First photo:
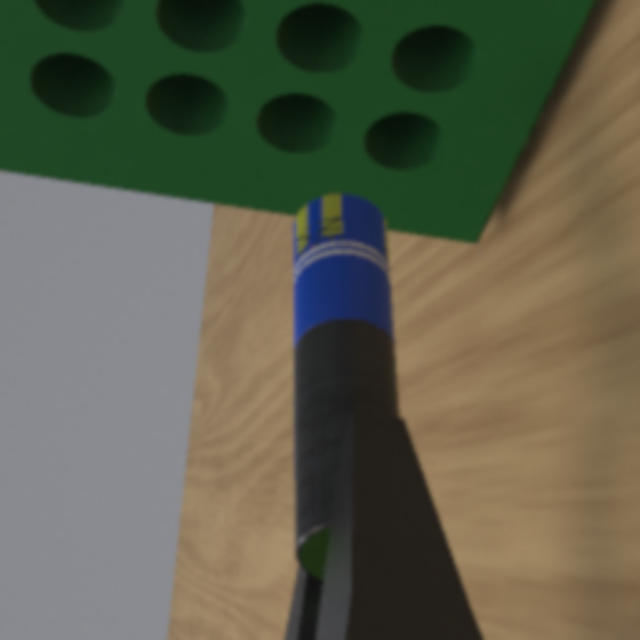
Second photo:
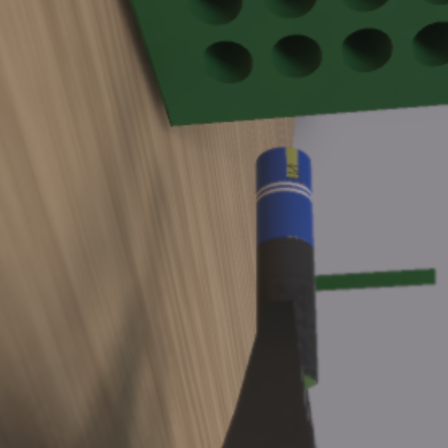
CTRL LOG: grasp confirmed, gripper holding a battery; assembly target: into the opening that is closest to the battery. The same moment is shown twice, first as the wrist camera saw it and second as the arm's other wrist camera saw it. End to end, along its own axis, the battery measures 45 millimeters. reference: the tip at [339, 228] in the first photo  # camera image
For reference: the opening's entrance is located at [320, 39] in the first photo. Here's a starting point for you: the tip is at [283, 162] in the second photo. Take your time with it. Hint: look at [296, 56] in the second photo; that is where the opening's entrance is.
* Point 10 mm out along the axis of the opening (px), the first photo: [319, 98]
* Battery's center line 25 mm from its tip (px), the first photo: [346, 398]
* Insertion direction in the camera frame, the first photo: [0.00, -0.88, 0.48]
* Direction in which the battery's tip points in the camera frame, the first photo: [-0.03, -0.80, 0.59]
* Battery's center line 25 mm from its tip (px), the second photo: [285, 281]
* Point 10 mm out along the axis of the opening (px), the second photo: [296, 90]
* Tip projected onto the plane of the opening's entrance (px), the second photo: [283, 57]
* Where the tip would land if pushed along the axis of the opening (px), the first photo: [341, 43]
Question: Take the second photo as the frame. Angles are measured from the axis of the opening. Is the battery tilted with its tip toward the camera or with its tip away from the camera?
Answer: It's tilted 8° with its tip toward the camera.
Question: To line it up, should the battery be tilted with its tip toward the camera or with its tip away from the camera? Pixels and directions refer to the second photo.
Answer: Tilt it 8° with its tip away from the camera.
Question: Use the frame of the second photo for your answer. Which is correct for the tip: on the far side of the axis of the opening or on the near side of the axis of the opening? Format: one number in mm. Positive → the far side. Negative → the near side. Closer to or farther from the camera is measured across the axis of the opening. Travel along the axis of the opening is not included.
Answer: 0.1
